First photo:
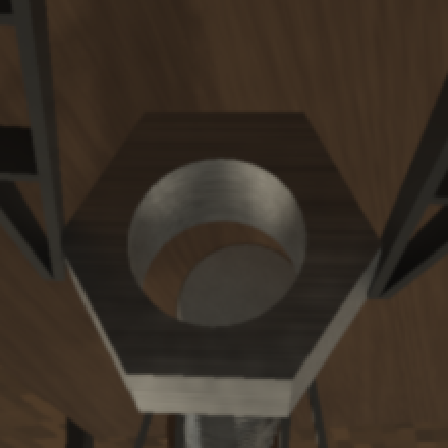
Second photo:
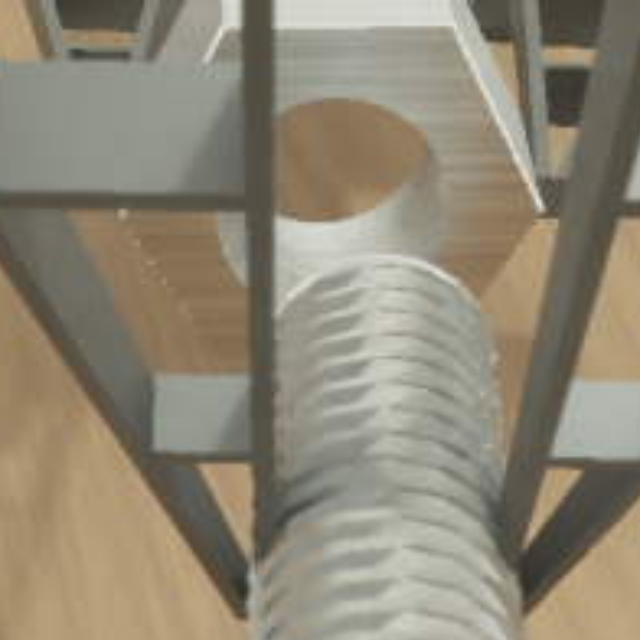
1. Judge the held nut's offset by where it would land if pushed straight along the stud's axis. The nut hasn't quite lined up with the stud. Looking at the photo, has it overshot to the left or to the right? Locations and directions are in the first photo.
It has overshot to the left.
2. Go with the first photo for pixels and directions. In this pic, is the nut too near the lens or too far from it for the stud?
Too near
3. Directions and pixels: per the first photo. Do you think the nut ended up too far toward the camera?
Yes
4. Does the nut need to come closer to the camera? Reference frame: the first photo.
No.
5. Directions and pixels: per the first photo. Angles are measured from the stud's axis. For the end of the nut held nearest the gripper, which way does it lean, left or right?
left
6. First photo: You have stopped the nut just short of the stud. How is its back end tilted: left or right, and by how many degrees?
Left, 3°
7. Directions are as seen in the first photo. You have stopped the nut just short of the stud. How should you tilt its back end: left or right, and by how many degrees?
Right, 3°
